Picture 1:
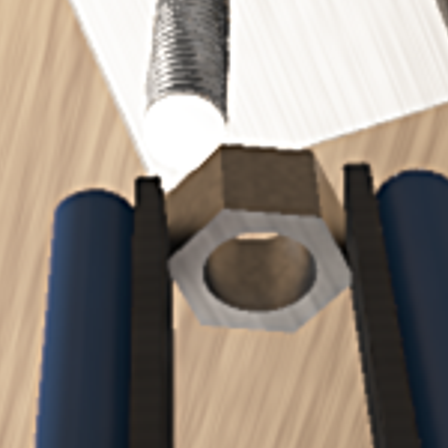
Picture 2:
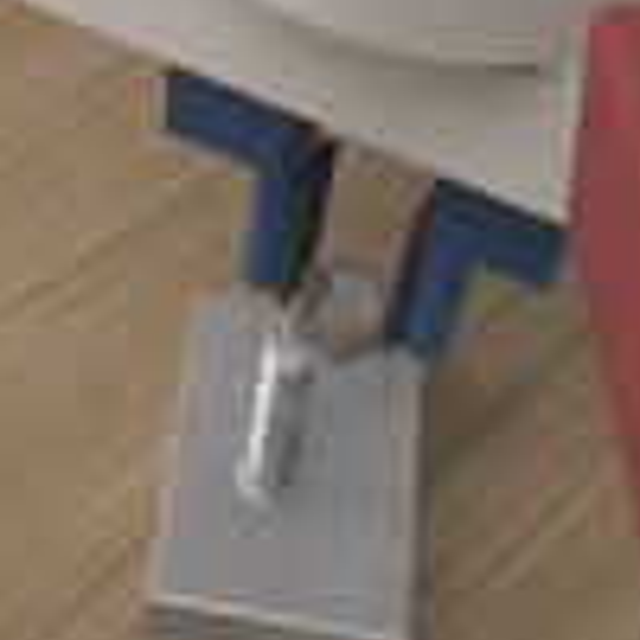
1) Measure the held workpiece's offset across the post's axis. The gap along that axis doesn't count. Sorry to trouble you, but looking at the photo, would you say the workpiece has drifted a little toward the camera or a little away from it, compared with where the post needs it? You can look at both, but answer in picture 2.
toward
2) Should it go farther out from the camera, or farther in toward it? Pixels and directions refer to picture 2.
Farther out from the camera, 2.0 mm.
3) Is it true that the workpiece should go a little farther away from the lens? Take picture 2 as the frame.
Yes
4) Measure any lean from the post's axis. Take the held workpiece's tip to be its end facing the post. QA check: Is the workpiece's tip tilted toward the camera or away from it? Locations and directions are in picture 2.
The tip is tilted 13.0° away from the camera.
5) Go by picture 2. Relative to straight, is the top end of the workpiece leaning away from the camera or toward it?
It leans 13.0 degrees toward the camera.
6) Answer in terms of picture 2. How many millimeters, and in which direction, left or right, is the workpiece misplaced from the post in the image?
5.7 mm, right
